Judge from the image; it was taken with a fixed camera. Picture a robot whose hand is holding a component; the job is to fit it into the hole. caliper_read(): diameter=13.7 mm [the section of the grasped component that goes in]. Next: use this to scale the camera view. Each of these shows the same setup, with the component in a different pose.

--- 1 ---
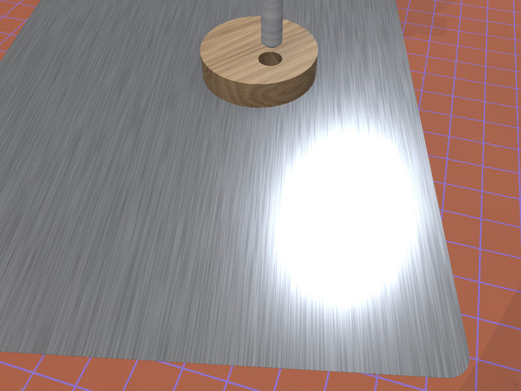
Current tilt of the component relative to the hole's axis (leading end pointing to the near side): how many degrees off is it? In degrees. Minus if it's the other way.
0.0
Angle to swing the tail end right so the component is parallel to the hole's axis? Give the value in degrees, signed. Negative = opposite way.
0.4
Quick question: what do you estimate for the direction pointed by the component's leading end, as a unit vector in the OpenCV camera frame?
[0.01, 0.65, 0.76]
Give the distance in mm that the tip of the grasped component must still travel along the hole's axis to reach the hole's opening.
12 mm

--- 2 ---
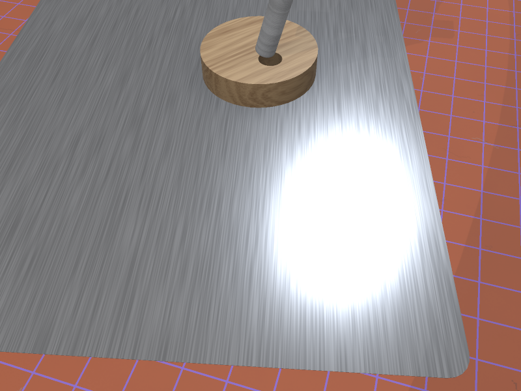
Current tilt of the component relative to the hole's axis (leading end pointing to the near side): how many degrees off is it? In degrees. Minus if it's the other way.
-10.2
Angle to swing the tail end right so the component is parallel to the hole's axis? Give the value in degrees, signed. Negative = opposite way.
-13.0
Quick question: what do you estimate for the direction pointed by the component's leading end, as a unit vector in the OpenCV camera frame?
[-0.22, 0.49, 0.84]
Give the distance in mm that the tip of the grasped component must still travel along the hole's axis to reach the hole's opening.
3 mm

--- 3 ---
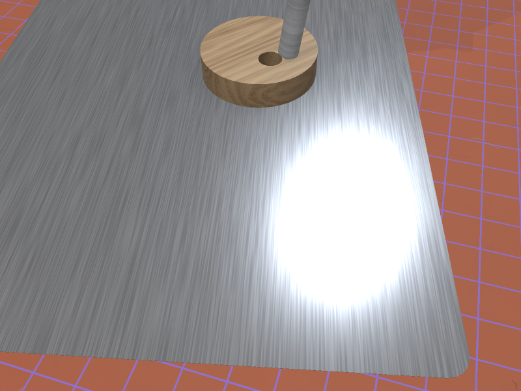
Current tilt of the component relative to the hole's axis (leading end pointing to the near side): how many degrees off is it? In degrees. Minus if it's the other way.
-4.4
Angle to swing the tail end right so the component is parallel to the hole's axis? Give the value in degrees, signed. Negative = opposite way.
-7.1
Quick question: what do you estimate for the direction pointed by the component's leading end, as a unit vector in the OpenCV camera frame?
[-0.12, 0.58, 0.81]
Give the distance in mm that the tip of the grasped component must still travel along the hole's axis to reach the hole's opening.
3 mm

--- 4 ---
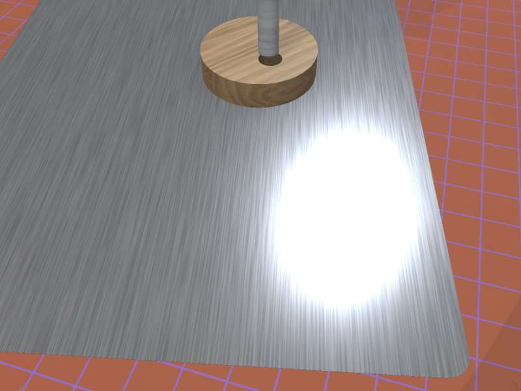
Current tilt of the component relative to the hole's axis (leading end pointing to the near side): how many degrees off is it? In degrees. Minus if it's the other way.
8.9
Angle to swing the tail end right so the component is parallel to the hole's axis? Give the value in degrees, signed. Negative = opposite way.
1.0
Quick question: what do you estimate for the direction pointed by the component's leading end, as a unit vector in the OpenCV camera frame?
[0.02, 0.76, 0.65]
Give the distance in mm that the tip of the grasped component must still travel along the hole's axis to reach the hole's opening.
2 mm
